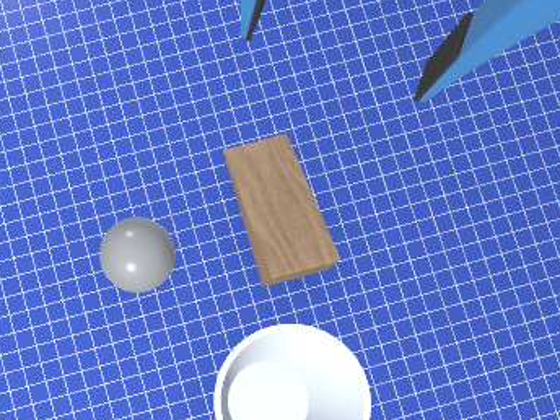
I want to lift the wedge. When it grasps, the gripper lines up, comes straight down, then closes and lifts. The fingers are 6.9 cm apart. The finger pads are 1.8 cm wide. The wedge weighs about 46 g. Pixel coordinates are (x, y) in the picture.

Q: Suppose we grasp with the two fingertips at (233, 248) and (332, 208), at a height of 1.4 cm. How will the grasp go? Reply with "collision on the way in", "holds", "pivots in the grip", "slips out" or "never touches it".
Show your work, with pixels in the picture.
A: Way in: clear.
The fingers overlap it by 1.3 cm from their tips.
Width at the pads: 4.5 cm
Once gripped, the pads press on it about 5° from head-on.
Weight: about 46 g
Center of mass: (283, 224), 0.3 cm horizontally from the middle of where it's gripped
The pads can hold that.
Answer: holds
